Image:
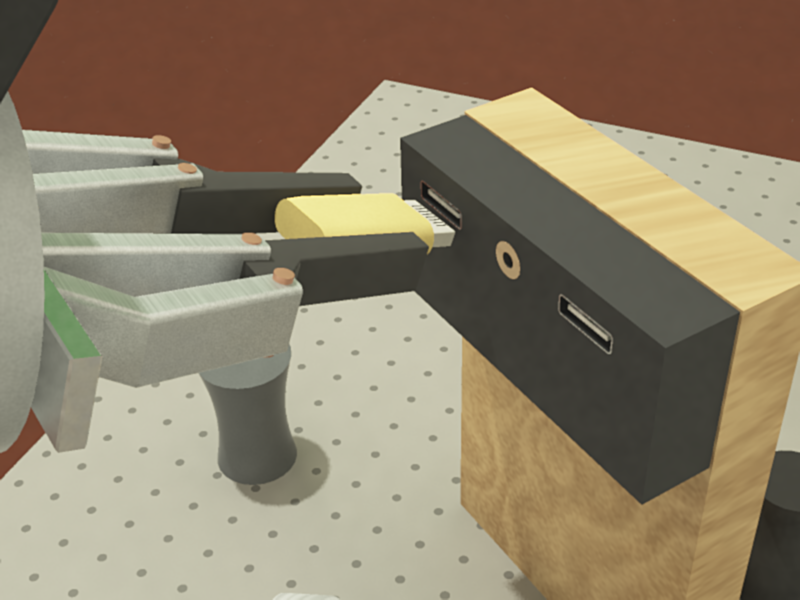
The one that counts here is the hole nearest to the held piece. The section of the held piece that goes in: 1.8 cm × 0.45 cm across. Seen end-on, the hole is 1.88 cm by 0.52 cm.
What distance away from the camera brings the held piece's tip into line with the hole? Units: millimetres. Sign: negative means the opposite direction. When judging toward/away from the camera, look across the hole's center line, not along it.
1
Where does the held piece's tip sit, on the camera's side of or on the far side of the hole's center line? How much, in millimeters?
camera's side, 1 mm
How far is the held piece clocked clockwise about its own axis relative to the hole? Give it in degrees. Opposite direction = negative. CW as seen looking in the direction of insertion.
1
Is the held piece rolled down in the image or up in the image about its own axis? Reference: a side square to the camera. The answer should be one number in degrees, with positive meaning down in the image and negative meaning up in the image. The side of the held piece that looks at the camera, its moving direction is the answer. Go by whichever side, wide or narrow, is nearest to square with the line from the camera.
31
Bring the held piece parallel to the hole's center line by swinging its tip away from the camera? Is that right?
no
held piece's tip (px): [432, 222]
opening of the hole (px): [440, 204]
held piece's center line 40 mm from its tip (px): [311, 229]
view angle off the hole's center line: 63 degrees
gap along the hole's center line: 5 mm
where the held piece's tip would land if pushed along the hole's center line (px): [447, 216]
